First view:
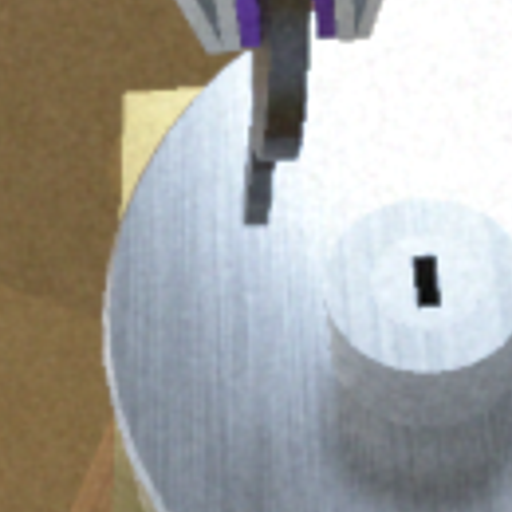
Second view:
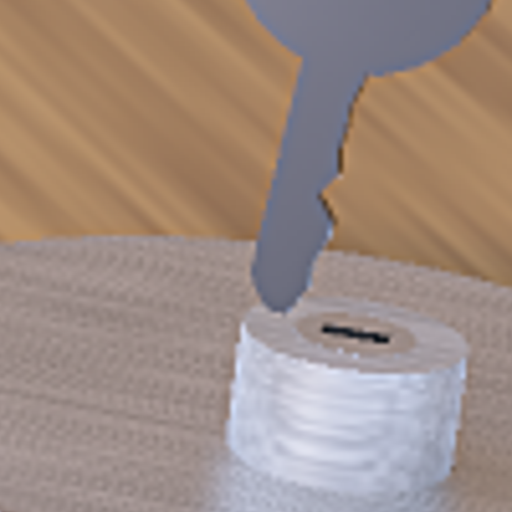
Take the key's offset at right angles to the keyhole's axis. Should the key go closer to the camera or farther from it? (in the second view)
Farther
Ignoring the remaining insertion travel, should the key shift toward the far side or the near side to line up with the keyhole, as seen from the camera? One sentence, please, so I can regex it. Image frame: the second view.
It should shift toward the far side.
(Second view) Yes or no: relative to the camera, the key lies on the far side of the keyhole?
No
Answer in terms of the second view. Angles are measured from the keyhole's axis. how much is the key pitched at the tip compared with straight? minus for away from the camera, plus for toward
+7°
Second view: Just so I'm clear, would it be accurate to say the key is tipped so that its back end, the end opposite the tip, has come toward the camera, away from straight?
No
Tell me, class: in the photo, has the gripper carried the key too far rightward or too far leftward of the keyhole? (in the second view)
It has carried it too far leftward.
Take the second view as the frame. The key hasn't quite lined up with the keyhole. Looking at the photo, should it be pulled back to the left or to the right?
It should be pulled back to the right.
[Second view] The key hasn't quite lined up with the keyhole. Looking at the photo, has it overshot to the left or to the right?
It has overshot to the left.
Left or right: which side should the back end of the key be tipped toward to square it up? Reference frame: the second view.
Left
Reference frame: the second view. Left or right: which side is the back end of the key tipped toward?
Right
